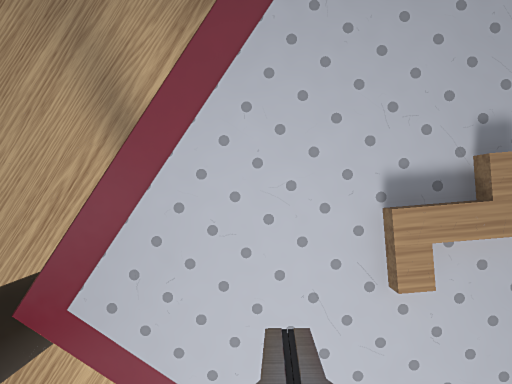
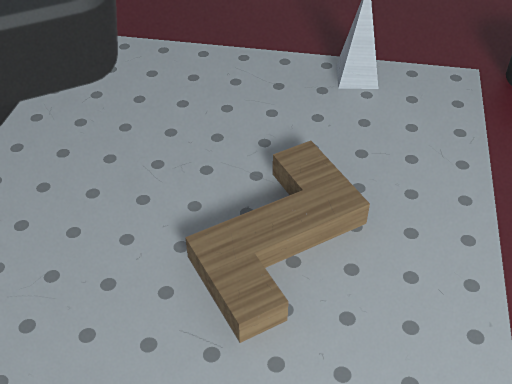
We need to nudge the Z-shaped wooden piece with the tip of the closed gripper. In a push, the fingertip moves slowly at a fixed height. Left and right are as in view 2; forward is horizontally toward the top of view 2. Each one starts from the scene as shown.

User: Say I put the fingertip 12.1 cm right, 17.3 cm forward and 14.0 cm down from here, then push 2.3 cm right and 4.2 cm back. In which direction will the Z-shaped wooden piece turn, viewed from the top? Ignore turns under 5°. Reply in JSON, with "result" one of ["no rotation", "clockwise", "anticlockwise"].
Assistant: {"result": "clockwise"}

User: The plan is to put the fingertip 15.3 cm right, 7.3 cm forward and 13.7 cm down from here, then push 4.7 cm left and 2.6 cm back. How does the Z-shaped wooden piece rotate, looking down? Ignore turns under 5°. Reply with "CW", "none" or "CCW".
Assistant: CW

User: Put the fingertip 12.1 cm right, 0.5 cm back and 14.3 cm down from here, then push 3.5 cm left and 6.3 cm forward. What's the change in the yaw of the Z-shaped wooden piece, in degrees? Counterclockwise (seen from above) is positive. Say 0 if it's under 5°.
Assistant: -25

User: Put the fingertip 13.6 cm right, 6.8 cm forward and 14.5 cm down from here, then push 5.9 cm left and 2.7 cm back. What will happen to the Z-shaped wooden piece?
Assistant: It slides, and turns clockwise by about 30° (seen from above).
